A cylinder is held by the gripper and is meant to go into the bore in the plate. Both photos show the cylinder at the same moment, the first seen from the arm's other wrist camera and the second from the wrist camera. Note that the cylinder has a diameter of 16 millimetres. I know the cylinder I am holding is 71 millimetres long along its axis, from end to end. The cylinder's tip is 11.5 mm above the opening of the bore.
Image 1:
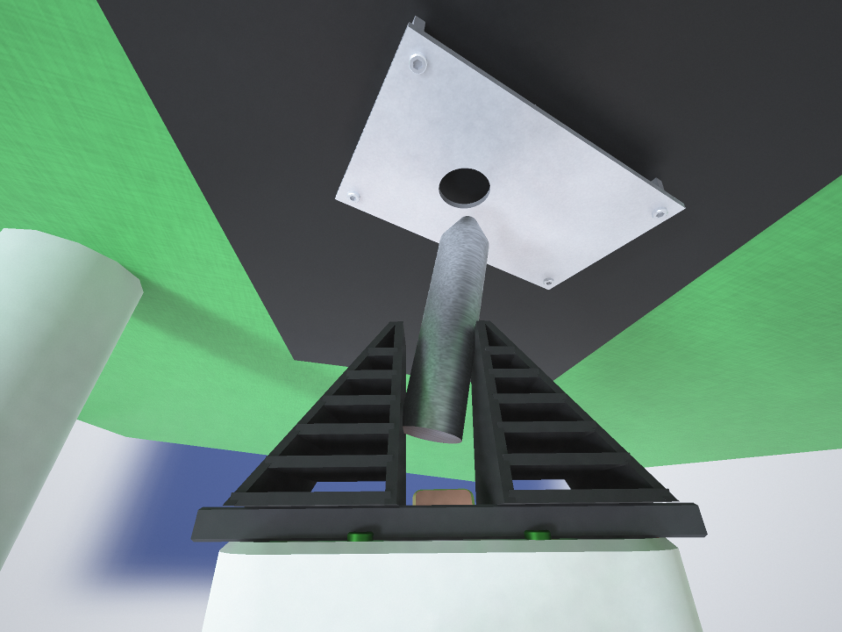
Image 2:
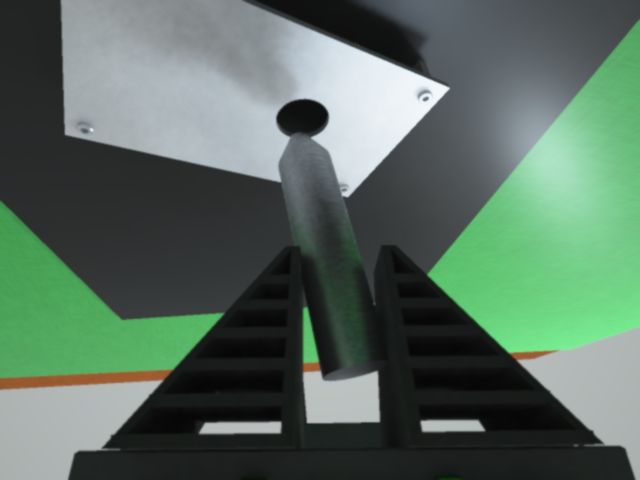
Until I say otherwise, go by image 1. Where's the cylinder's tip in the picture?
(468, 222)

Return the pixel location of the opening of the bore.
(464, 189)

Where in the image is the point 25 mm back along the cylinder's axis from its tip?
(457, 283)

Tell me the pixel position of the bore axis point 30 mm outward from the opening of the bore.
(460, 259)

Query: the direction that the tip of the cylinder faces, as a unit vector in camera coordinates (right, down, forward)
[0.19, -0.86, 0.47]

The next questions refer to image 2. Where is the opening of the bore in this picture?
(302, 119)

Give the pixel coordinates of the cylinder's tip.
(298, 139)

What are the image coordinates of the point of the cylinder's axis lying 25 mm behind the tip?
(315, 205)

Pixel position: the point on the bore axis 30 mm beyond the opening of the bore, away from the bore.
(311, 194)

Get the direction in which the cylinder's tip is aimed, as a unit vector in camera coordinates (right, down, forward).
[-0.21, -0.86, 0.47]

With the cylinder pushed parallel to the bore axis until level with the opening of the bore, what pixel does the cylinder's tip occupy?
(295, 112)

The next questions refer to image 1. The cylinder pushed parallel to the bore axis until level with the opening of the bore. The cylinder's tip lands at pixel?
(469, 197)

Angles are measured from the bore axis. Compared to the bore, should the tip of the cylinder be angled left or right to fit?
Left.

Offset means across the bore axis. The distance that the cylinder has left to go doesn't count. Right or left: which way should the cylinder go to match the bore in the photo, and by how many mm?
Left, 1.8 mm

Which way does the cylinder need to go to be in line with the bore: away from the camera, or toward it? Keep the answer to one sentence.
It needs to go toward the camera.

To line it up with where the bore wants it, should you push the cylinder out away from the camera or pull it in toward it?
Pull in

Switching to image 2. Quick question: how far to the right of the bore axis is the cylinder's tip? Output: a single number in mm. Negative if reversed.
-2.0

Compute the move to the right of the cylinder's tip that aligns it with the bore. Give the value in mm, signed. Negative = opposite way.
2.0
